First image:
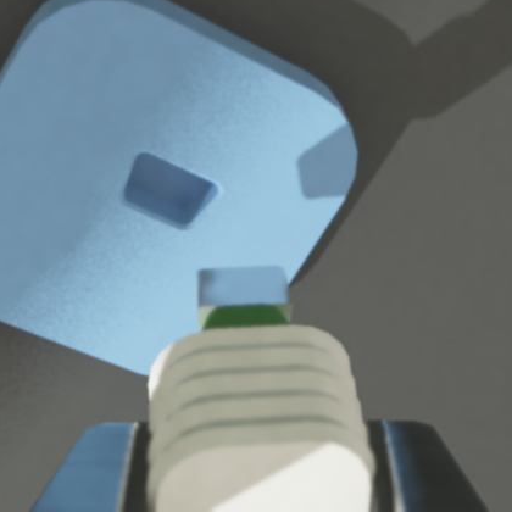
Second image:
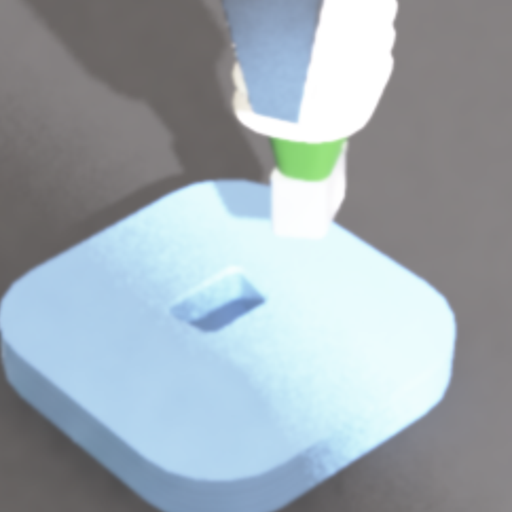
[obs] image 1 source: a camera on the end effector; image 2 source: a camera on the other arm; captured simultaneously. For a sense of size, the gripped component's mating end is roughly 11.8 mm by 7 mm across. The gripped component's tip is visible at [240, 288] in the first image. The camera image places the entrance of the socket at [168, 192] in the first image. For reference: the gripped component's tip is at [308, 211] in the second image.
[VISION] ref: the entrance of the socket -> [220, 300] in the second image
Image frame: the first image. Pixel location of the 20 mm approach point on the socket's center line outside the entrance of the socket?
[175, 272]
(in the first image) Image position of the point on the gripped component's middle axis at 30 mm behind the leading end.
[257, 447]
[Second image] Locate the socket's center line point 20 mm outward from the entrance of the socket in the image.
[219, 176]
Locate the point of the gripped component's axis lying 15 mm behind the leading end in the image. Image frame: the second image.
[311, 117]
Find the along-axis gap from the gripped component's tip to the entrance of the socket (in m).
0.010 m
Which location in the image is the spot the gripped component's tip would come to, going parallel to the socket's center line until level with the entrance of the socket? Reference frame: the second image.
[305, 274]
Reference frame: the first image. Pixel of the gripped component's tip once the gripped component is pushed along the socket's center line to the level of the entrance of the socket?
[232, 247]
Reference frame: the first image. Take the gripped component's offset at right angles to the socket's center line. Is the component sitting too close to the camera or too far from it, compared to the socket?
Too far
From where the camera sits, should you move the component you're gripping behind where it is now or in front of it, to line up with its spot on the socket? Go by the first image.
In front
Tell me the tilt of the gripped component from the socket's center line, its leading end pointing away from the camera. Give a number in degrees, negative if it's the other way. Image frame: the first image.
0
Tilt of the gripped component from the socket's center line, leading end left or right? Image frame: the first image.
right
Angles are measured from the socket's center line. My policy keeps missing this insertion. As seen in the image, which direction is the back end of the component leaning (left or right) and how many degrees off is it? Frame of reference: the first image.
Left, 2 degrees
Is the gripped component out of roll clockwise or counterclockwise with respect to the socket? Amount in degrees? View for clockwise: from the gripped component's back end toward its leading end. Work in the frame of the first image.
counterclockwise, 30 deg
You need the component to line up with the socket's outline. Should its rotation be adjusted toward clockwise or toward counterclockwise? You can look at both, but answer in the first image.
It should be adjusted toward clockwise.
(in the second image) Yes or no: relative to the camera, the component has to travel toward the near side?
Yes
